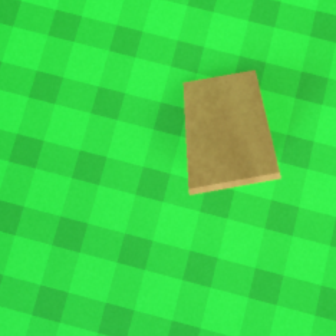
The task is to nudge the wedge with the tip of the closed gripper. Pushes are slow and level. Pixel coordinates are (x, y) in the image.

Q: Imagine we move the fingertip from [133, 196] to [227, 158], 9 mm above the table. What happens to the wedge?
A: It slides, and turns counterclockwise by about 30° (seen from above).
